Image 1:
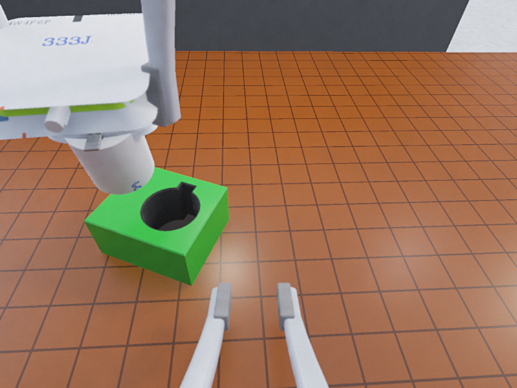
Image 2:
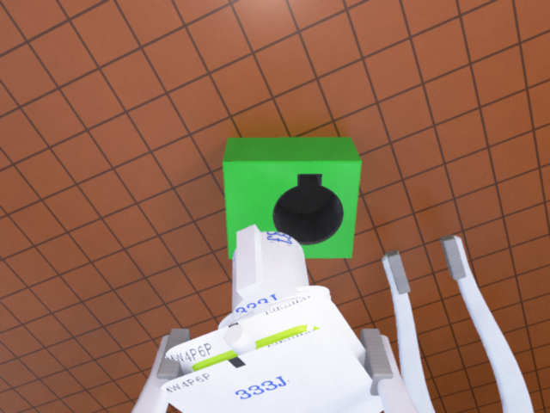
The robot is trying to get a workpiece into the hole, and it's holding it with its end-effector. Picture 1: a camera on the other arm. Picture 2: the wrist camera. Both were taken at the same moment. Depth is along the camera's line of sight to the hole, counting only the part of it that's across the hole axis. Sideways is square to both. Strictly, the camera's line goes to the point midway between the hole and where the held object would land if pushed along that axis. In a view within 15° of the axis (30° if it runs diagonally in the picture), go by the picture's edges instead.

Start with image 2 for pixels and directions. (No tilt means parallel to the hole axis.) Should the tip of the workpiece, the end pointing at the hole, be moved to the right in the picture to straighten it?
Yes
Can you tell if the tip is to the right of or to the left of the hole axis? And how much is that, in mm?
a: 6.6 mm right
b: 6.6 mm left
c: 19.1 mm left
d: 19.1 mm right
c
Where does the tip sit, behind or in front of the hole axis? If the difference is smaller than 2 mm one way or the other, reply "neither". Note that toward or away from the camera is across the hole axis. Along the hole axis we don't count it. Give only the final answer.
behind
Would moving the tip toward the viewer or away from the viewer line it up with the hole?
toward
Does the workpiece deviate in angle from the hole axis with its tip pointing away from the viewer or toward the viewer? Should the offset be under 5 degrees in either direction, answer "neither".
toward
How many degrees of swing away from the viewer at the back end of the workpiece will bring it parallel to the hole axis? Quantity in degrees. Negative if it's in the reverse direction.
-9
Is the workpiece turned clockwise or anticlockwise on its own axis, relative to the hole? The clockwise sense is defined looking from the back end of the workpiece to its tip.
anticlockwise
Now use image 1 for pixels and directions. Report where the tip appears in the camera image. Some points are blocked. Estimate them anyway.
(124, 171)
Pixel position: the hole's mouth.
(170, 207)
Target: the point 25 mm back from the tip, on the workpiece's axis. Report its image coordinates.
(106, 135)
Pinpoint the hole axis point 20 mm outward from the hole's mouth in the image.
(164, 181)
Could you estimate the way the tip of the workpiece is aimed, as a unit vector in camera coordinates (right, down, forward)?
[-0.02, 0.57, 0.82]
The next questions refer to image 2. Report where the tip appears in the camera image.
(268, 256)
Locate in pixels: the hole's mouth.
(308, 215)
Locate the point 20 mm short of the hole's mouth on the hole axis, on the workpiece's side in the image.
(311, 239)
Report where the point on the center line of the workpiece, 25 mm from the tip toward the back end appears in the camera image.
(271, 303)
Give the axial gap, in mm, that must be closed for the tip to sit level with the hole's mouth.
25.1 mm
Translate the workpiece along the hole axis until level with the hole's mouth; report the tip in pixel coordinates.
(268, 225)
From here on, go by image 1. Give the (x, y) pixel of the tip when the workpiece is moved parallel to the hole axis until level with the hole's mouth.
(136, 205)
